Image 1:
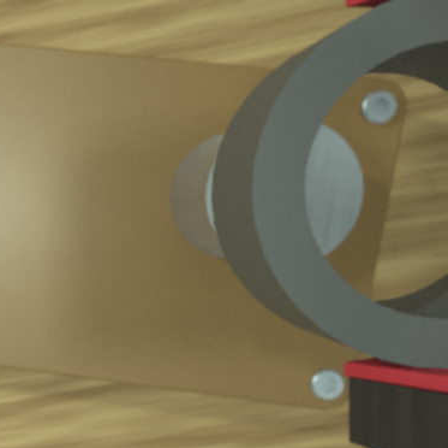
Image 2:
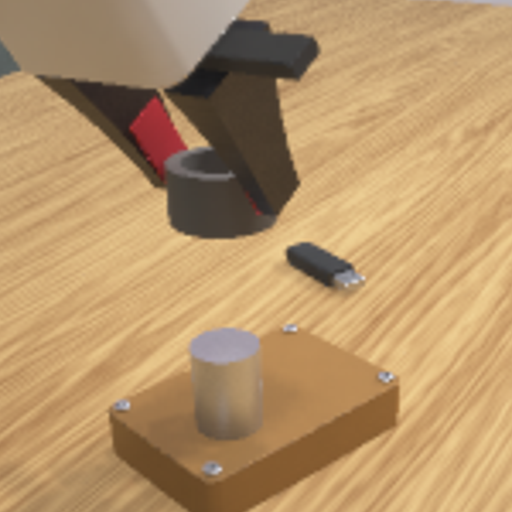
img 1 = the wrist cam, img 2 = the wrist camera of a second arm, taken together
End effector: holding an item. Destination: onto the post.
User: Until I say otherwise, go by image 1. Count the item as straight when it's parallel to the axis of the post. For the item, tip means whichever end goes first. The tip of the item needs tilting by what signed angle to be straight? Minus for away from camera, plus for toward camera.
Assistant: +2°

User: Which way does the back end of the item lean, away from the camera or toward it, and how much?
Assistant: Toward the camera, 2 degrees.

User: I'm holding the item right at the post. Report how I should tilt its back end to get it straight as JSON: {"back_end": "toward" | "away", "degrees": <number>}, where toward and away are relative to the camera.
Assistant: {"back_end": "away", "degrees": 2}

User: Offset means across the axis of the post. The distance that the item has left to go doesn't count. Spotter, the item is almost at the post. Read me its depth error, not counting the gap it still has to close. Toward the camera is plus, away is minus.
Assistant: +3.8 mm

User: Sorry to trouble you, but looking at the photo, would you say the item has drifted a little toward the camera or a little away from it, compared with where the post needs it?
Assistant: toward
